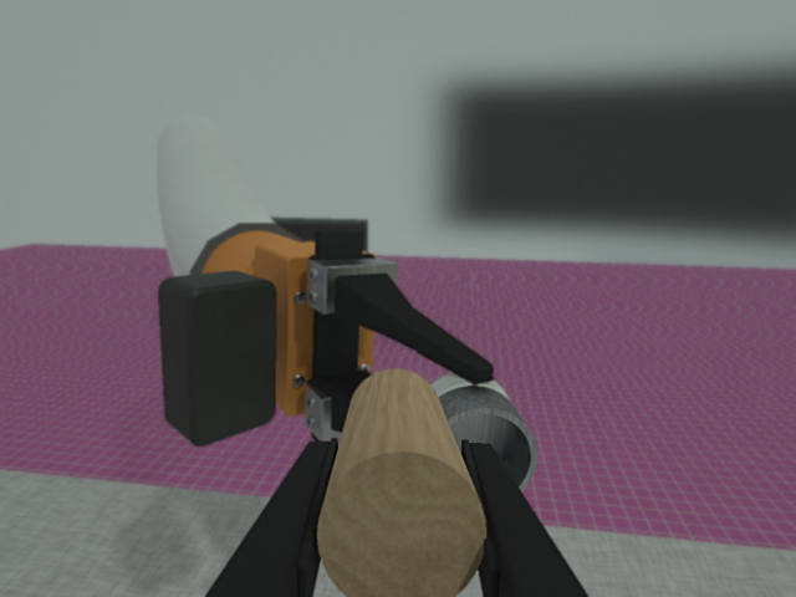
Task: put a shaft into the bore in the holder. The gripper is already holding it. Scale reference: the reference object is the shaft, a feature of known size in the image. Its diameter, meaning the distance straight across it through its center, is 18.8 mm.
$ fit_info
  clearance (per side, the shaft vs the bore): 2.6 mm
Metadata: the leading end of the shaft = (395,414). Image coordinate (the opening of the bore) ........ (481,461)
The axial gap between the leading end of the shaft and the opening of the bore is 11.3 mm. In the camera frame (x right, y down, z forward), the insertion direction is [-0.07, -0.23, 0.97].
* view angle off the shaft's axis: 16°
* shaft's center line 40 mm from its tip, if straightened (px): (415,559)
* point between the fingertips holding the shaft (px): (399,457)

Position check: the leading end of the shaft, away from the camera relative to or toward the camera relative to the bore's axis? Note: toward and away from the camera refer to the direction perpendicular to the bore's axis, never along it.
toward

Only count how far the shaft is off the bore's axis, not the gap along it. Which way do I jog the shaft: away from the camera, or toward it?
away
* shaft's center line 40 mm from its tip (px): (400,507)

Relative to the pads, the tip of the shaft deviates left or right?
left

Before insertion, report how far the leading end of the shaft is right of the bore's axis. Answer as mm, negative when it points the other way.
-15.0

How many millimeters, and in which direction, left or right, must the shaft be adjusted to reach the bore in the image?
15.0 mm, right

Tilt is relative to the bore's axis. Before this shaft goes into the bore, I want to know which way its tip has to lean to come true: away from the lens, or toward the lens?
Toward the lens

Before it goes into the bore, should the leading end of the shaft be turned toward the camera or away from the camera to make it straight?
toward
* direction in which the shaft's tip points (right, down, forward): [-0.02, -0.06, 1.00]
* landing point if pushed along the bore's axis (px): (392,391)
